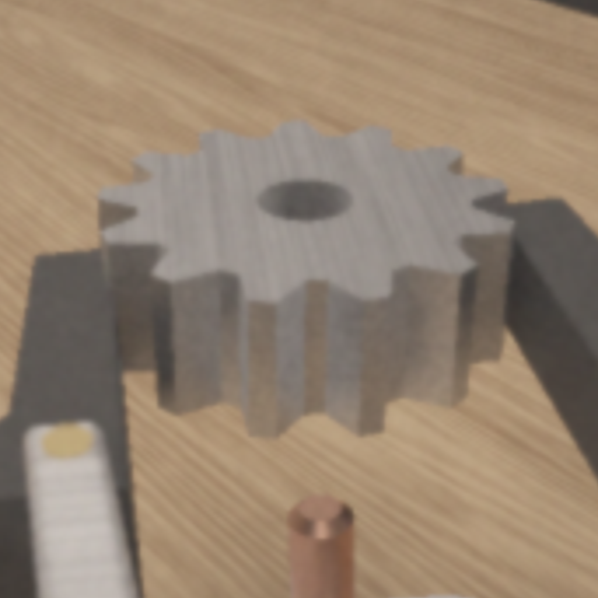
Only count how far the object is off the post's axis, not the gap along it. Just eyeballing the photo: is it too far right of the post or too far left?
It's too far left.

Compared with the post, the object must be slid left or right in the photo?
Right

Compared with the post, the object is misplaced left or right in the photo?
Left

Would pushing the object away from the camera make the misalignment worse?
Yes

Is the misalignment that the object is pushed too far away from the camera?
Yes

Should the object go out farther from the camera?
No

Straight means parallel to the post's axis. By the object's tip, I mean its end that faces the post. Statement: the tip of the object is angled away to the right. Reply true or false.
false

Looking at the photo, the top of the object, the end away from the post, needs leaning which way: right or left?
left

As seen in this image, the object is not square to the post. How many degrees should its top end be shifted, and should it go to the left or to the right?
3 degrees, to the left
